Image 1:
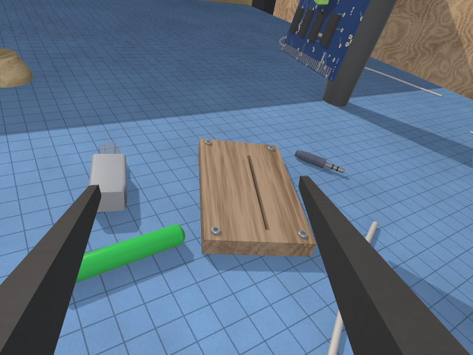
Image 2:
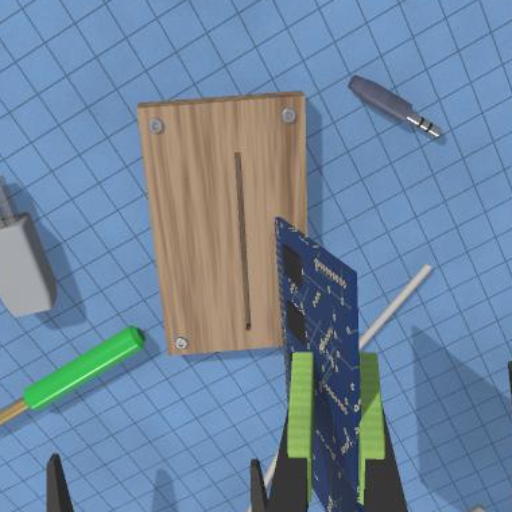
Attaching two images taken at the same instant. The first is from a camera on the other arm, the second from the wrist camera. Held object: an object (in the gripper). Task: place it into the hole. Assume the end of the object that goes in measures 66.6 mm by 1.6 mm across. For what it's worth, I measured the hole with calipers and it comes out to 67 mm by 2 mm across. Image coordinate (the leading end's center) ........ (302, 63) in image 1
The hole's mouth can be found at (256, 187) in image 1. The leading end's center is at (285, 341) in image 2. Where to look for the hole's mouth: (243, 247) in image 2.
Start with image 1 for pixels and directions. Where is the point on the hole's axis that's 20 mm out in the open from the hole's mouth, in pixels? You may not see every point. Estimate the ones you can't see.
(264, 157)

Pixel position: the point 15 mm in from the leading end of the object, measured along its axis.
(316, 28)

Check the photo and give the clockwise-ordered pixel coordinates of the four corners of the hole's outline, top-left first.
(247, 156), (250, 156), (269, 228), (265, 228)

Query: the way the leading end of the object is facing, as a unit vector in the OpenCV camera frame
[-0.32, 0.85, 0.43]

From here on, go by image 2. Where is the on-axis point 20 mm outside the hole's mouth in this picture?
(247, 270)

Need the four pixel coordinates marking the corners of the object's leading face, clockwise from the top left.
(273, 222), (280, 221), (295, 445), (290, 446)

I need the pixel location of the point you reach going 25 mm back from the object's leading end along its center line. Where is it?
(316, 379)

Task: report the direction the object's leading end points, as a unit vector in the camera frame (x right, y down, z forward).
[-0.23, -0.34, 0.91]

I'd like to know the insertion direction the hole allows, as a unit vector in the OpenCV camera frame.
[-0.06, -0.48, 0.88]

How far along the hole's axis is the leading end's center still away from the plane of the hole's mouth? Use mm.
70.7 mm

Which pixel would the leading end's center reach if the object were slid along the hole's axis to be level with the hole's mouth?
(262, 242)

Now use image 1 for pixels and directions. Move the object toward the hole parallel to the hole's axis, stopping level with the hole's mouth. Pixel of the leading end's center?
(267, 186)

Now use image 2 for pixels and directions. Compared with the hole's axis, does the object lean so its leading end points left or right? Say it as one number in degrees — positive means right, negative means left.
-11

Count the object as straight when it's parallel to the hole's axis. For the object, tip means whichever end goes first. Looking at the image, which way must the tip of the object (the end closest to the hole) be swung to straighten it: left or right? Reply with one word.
right

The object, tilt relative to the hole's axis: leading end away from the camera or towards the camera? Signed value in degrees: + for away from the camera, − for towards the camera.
6

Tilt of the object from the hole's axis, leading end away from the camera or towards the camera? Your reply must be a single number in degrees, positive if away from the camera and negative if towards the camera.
6

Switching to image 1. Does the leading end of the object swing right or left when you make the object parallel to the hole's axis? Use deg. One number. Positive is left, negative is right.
-7

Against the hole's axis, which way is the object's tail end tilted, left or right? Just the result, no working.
Right
